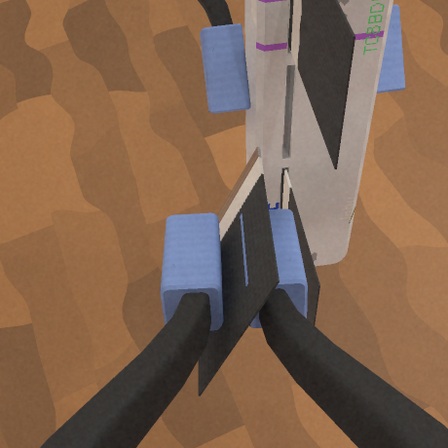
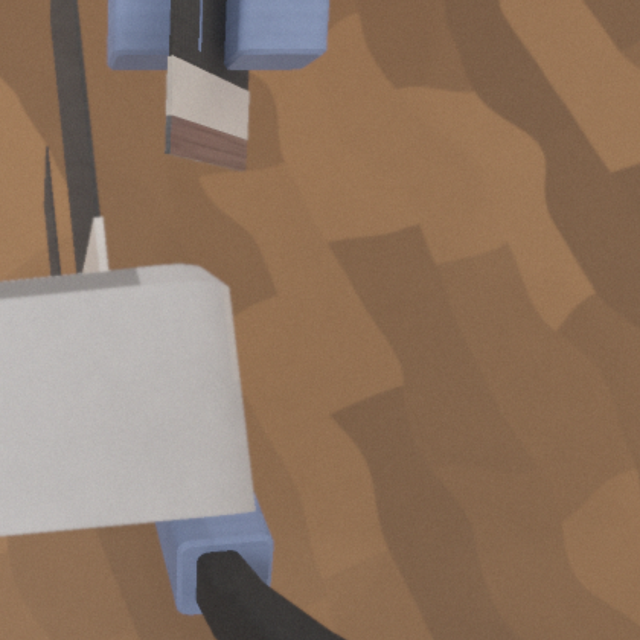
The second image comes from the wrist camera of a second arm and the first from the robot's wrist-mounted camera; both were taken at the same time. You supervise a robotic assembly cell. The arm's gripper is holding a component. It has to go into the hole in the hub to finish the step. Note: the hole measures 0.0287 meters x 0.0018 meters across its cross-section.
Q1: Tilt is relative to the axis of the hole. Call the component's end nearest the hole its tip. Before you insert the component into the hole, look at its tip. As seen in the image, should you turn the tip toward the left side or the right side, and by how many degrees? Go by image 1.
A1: The left side, 3 degrees

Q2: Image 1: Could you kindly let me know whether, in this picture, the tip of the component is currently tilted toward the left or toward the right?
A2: The tip is tilted toward the right.

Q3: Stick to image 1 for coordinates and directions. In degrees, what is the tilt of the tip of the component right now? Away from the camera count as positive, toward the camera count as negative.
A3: +15°

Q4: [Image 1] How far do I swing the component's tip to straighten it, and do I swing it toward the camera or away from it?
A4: 15°, toward the camera

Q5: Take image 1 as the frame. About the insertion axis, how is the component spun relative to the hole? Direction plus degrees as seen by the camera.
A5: CW 29°

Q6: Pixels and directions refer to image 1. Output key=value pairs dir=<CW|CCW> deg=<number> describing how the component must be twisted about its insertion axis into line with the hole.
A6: dir=CCW deg=29

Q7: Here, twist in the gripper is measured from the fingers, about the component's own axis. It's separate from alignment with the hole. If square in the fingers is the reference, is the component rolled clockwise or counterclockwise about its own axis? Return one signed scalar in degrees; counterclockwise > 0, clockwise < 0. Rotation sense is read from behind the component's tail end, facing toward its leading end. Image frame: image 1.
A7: -29

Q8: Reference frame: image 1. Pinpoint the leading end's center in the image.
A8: [227, 199]

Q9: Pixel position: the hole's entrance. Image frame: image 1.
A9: [288, 116]

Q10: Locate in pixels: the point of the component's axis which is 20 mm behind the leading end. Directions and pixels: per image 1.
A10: [231, 262]

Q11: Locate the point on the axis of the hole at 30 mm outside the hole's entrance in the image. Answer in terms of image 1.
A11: [320, 213]

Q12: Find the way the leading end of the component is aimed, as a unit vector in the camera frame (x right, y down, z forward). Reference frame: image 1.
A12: [0.01, -0.54, 0.84]

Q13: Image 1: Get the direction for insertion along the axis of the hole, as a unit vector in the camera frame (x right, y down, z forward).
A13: [-0.11, -0.73, 0.68]

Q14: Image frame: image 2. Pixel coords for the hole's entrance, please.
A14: [78, 380]

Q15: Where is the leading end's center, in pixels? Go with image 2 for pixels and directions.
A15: [209, 163]

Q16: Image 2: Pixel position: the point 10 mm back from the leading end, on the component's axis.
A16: [212, 75]

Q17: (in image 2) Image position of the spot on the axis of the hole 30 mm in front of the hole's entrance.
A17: [53, 135]

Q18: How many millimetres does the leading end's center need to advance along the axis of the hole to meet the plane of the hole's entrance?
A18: 24.1 mm

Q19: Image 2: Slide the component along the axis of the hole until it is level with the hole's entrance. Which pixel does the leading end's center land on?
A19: [233, 364]

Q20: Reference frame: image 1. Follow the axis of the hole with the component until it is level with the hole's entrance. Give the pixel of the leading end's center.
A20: [212, 122]

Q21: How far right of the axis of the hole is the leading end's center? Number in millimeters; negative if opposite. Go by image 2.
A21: +17.9
